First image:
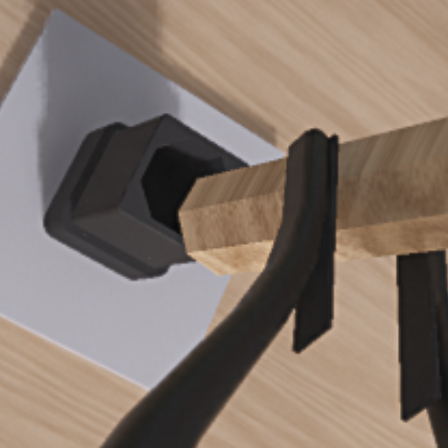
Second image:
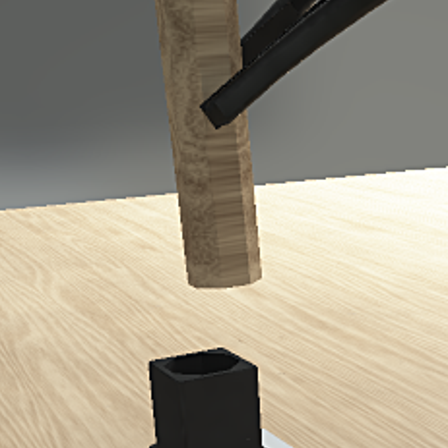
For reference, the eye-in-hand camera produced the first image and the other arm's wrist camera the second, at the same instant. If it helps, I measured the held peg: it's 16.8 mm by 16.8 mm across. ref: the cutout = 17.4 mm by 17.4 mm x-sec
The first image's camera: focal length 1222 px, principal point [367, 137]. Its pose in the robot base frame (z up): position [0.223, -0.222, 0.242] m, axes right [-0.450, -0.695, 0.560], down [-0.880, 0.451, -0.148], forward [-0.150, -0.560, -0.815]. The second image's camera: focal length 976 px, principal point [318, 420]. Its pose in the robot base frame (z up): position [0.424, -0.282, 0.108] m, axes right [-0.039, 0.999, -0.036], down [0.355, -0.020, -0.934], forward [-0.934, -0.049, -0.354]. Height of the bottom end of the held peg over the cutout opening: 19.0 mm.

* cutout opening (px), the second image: [202, 363]
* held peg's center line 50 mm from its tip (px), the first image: [406, 190]
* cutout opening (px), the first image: [187, 186]
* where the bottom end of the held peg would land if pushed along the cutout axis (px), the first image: [177, 232]
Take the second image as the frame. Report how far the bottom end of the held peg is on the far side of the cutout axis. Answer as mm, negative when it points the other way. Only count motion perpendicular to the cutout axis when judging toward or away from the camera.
5.2
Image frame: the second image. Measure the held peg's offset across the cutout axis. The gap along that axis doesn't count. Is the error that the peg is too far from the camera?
Yes
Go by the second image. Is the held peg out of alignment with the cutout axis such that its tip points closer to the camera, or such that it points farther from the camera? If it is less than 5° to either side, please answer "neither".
neither
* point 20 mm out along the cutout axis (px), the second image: [195, 283]
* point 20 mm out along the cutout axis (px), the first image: [238, 173]
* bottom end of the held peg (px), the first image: [225, 223]
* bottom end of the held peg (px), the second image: [225, 281]
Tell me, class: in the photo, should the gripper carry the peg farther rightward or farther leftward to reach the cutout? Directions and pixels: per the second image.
It should carry it farther leftward.
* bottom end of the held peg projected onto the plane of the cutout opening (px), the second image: [230, 355]
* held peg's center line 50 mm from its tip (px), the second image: [202, 64]
